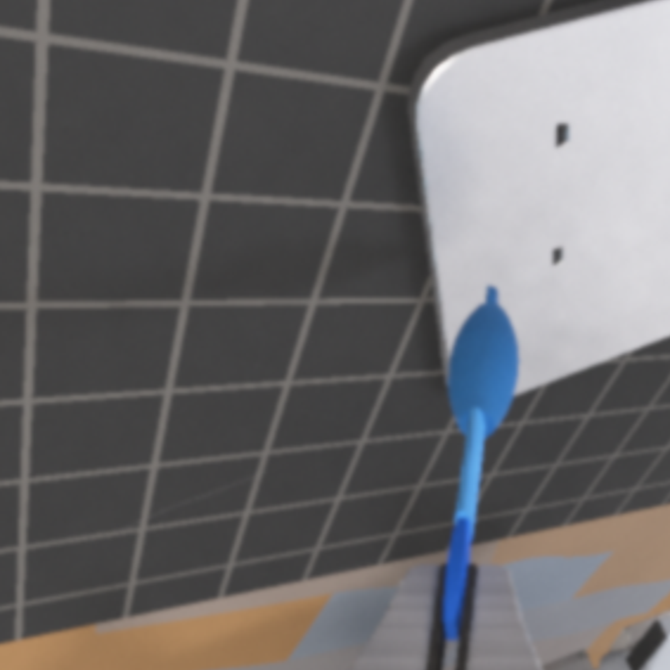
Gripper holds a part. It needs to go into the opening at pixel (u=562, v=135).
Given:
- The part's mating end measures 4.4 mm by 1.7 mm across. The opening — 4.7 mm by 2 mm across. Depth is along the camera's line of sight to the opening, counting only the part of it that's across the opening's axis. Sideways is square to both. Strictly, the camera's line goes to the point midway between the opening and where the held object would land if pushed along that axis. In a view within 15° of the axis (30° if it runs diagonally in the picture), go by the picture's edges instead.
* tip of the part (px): (492, 295)
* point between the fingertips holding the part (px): (460, 574)
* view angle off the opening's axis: 47°
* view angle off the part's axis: 35°
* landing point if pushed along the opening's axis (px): (468, 254)
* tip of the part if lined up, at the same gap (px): (591, 175)
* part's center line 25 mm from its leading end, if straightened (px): (559, 408)

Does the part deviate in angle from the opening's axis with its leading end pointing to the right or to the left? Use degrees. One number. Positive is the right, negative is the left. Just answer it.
19

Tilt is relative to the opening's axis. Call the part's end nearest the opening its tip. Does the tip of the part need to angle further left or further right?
Further left

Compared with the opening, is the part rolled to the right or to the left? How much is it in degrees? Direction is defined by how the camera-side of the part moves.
Hard to tell from this view: somewhere between 9° left and 19° right. A closer look or another angle would help.

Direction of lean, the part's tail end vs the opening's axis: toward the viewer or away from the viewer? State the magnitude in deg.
25° toward

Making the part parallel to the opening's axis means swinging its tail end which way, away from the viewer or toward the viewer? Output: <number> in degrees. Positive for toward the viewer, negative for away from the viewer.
-25

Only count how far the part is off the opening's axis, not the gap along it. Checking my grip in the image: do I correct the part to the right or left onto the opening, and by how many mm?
Right, 23.7 mm

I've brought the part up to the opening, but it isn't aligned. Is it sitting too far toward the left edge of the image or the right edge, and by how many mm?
The left edge, 23.7 mm

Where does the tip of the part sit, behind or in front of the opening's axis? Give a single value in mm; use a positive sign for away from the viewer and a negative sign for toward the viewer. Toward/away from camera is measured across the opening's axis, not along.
11.1

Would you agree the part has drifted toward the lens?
No
